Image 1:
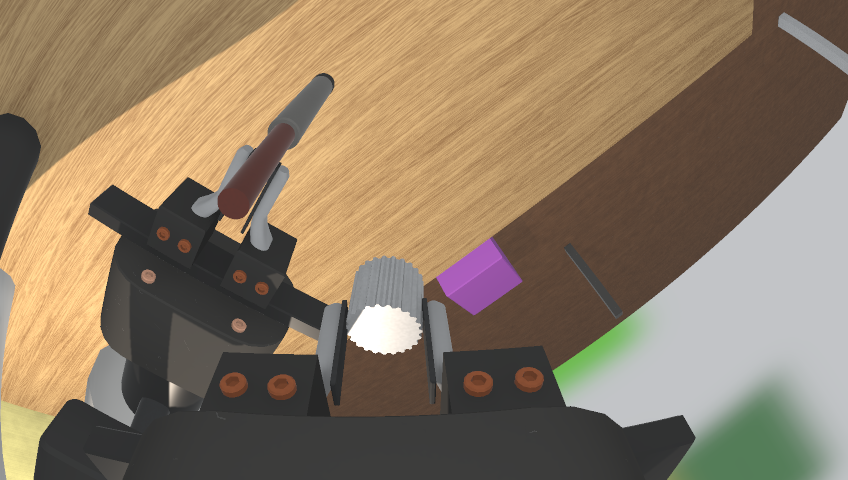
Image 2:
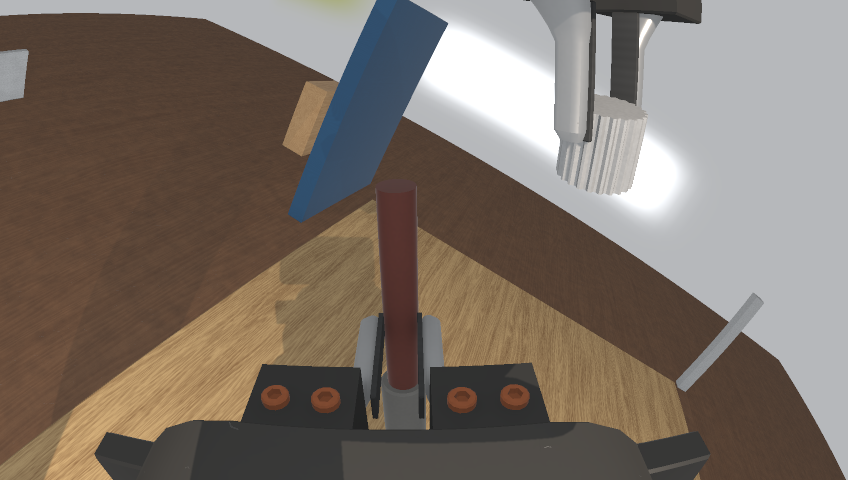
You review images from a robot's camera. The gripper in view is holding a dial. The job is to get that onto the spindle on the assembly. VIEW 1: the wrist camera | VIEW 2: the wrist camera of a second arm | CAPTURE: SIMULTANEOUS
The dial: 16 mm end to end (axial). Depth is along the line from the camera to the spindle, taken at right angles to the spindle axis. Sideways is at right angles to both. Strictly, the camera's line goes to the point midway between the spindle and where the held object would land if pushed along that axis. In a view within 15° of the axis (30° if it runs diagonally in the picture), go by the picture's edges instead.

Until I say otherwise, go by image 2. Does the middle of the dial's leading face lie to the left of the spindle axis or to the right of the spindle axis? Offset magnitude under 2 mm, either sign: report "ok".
right
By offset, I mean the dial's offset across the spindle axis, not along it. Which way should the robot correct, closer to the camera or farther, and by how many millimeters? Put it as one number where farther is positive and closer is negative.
-11.2 mm
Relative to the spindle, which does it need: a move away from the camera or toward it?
toward
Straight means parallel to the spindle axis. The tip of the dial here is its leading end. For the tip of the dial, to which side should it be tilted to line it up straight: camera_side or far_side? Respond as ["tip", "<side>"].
["tip", "camera_side"]
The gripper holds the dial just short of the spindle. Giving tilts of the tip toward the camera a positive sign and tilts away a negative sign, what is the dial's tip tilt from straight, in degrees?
-8°
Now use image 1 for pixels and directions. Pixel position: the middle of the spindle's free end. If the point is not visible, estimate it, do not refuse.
(233, 204)
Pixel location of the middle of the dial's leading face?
(388, 282)
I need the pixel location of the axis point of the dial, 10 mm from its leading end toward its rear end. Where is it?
(385, 312)
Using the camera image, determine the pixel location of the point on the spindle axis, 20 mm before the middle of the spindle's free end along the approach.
(202, 251)
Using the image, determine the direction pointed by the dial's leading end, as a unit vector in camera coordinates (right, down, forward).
[0.03, -0.60, 0.80]
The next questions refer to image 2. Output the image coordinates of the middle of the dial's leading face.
(594, 175)
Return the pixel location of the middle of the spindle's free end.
(396, 185)
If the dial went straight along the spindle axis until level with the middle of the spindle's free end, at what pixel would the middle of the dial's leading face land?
(593, 181)
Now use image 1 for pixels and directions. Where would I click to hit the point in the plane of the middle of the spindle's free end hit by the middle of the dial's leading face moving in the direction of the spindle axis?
(388, 279)
